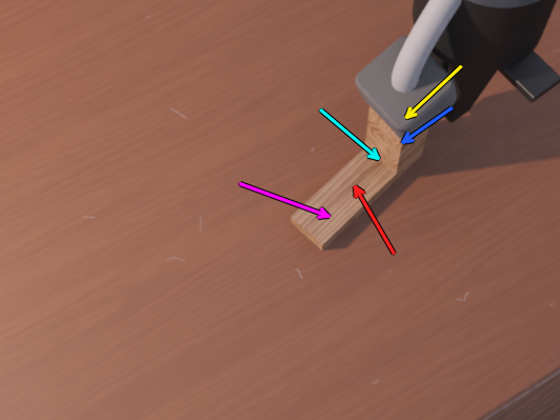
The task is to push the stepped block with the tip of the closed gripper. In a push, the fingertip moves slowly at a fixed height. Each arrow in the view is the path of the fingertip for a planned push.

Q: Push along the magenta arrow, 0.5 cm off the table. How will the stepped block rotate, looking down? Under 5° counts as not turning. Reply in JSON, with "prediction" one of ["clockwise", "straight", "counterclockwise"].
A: {"prediction": "counterclockwise"}
